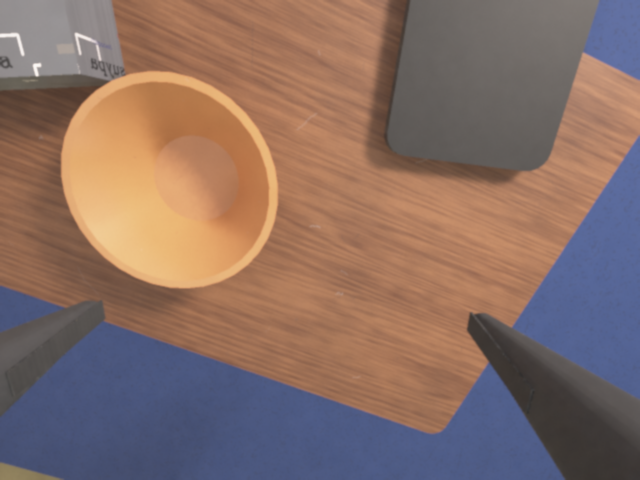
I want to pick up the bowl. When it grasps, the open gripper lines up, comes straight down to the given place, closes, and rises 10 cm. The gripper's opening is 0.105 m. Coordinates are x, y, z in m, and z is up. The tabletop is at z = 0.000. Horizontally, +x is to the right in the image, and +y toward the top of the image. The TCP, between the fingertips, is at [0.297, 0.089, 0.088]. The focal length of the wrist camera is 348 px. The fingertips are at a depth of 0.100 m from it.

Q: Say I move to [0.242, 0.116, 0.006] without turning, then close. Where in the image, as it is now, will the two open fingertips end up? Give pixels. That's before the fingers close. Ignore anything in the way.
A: [83, 177] and [296, 183]

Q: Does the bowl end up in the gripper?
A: Yes
